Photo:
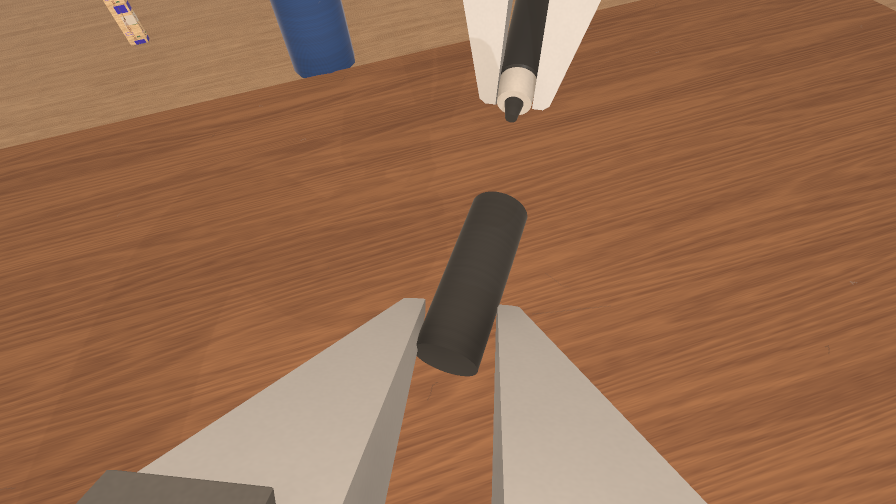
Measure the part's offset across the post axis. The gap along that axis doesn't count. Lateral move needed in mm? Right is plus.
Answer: -1.9 mm

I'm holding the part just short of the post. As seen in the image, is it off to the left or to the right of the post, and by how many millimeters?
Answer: To the right, 1.9 mm

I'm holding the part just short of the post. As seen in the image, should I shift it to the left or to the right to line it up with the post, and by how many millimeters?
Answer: To the left, 1.9 mm

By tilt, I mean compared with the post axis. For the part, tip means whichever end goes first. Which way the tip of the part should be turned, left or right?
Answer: It should be turned to the left.

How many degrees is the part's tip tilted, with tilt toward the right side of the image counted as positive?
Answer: 7°

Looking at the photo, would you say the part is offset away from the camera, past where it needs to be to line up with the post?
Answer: No

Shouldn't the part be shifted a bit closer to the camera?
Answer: No

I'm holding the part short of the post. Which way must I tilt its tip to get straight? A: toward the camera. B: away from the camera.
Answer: A

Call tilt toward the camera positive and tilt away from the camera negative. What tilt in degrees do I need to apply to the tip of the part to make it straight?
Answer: +9°
